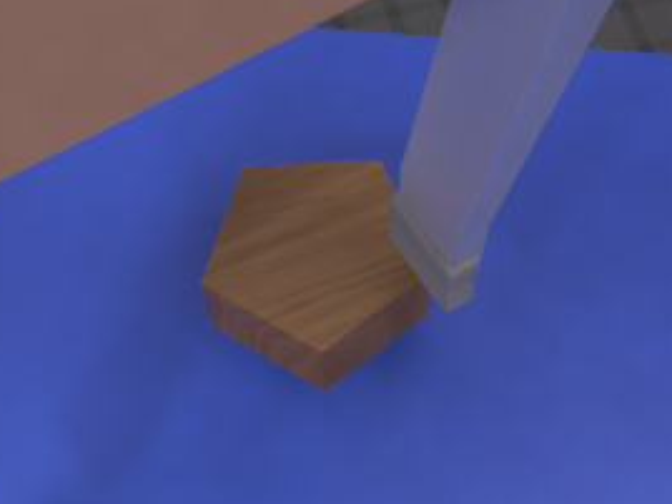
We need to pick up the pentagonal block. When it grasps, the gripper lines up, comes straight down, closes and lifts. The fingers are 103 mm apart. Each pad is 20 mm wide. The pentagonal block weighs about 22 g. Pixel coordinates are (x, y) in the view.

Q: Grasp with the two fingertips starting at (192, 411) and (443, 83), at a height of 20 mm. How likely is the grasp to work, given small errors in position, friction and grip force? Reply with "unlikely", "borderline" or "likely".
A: borderline
